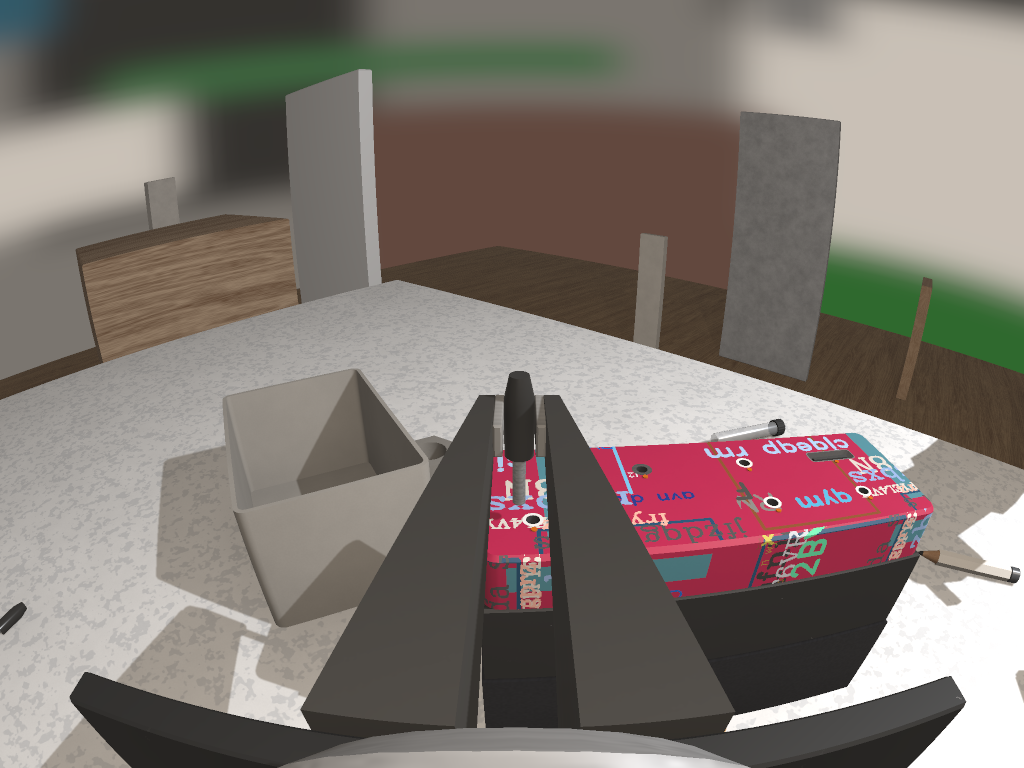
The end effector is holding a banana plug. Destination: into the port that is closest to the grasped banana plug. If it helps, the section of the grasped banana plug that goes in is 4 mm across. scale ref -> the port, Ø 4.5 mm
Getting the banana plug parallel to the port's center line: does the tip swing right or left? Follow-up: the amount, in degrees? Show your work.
Tip at (519, 503)
30 mm back along its center line: (519, 418)
If it were straight, that would be at (519, 418)
The difference has a component of 0.0 px right
At about 3.52 px/mm, that's 0.0 / 3.52 = 0.0 mm
Its top leans asin(0.0 / 30) = 0° that way
So: 0°

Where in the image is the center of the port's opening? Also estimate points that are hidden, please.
(533, 519)

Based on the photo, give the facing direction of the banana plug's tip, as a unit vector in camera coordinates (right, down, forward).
[0.00, 0.91, 0.41]

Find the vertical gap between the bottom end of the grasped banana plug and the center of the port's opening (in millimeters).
6.5 mm

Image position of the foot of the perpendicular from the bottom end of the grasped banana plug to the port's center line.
(533, 503)

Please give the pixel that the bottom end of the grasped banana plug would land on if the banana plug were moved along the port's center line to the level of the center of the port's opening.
(518, 519)
